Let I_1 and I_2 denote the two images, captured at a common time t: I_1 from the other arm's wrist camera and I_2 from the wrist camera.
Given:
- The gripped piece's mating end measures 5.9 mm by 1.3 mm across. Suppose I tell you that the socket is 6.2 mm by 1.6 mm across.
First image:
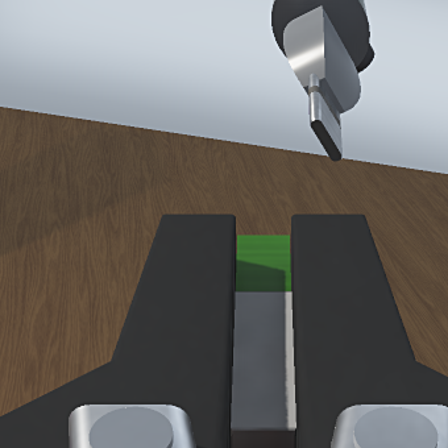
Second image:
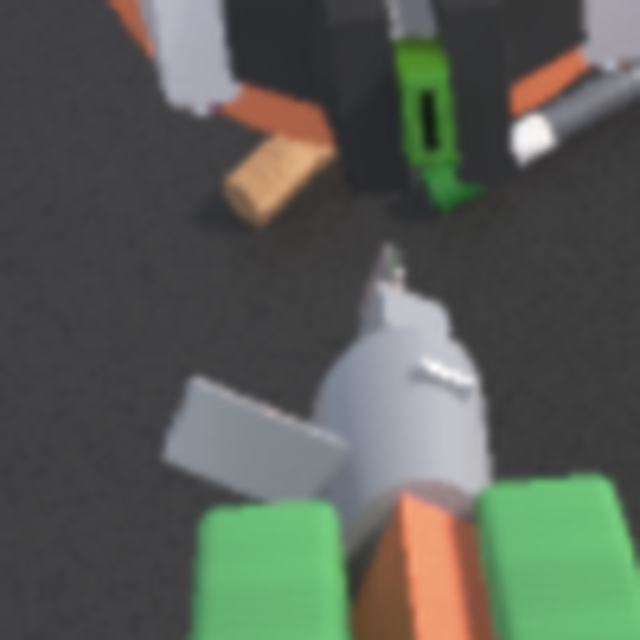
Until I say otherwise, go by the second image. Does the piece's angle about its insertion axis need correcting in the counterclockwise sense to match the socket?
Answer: Yes.
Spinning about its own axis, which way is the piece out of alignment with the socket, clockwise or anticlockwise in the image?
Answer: It's out clockwise.
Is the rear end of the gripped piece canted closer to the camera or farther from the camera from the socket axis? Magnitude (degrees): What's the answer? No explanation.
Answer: Closer, 8.1 degrees
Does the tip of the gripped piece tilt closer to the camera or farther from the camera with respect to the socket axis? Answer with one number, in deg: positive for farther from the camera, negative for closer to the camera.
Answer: 8.1
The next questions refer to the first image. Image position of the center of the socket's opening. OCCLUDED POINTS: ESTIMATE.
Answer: (263, 277)
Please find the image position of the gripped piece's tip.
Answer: (326, 140)
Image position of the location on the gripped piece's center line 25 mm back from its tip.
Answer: (320, 16)
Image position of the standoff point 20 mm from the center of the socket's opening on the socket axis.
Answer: (263, 163)
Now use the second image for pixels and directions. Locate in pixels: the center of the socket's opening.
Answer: (429, 121)
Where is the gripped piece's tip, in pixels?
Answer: (379, 280)
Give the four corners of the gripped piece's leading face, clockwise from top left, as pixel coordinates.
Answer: (385, 242), (401, 249), (372, 317), (356, 311)
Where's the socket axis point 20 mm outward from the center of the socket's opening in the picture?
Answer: (454, 240)
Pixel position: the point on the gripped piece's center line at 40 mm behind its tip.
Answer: (414, 584)
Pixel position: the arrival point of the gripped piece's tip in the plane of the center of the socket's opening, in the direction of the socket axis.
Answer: (358, 127)
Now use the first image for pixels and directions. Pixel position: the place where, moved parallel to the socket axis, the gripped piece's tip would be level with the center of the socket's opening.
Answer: (339, 276)
